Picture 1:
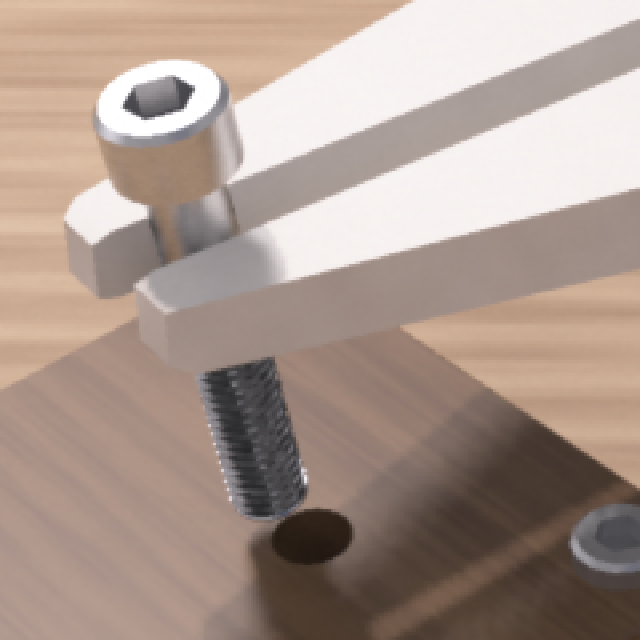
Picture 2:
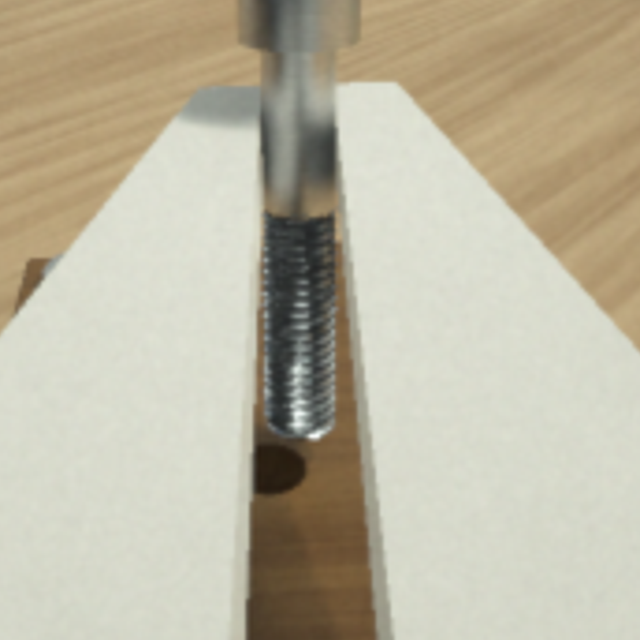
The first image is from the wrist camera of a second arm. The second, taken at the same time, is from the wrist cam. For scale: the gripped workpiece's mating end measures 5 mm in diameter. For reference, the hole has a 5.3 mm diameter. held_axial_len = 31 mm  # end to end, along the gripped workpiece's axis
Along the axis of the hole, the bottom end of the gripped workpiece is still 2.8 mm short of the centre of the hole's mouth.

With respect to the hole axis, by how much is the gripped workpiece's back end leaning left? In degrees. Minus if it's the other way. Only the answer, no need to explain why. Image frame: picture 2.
-1
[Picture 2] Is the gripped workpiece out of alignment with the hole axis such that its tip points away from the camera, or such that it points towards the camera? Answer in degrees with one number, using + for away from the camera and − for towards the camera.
-6
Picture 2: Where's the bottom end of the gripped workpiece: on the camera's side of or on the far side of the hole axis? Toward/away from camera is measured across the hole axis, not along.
far side
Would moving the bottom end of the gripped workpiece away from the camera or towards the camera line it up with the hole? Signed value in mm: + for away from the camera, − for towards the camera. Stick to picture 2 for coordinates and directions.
-1
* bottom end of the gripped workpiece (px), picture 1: (270, 496)
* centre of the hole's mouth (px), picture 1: (312, 536)
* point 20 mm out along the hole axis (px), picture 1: (279, 287)
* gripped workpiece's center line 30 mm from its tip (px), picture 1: (164, 118)
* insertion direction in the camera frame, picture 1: [0.01, 0.80, 0.61]
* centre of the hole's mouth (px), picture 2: (269, 468)
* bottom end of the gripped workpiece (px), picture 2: (300, 422)
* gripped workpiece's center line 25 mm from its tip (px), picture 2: (298, 68)
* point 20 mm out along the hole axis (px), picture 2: (261, 205)
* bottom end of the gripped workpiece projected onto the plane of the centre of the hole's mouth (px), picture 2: (300, 455)
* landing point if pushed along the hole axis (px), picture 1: (275, 528)
